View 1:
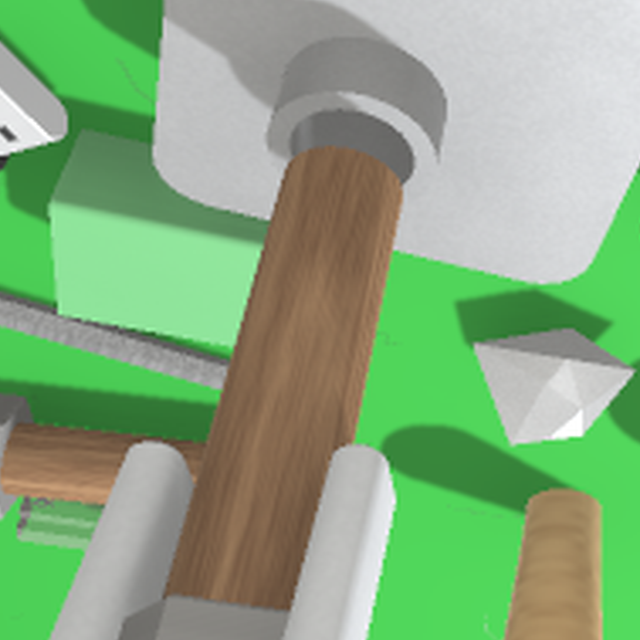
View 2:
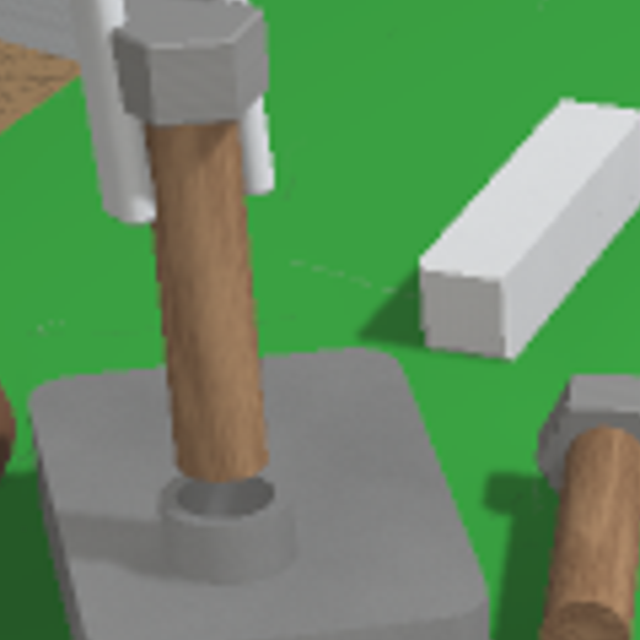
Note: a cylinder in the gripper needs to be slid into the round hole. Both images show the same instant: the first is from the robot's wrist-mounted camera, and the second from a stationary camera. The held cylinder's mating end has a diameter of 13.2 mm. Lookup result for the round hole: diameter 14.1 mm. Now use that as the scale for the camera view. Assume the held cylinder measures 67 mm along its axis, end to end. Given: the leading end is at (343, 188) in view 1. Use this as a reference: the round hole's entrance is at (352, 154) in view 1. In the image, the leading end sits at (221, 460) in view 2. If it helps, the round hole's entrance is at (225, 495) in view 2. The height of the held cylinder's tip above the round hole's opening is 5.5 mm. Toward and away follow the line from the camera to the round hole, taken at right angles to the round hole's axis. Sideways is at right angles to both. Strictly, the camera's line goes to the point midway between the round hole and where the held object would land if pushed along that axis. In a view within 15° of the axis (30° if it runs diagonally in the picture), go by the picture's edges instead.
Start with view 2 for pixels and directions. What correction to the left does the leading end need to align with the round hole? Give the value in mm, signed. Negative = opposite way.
0

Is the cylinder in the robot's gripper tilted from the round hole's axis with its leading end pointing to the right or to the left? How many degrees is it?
0°

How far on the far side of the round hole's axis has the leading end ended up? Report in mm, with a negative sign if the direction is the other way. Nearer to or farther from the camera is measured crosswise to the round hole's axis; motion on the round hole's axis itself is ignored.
0
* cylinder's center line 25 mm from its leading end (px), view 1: (300, 366)
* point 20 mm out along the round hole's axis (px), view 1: (319, 287)
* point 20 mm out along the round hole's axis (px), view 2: (213, 368)
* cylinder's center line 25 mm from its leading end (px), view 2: (206, 300)
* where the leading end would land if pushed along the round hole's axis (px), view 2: (225, 495)
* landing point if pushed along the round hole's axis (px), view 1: (352, 153)
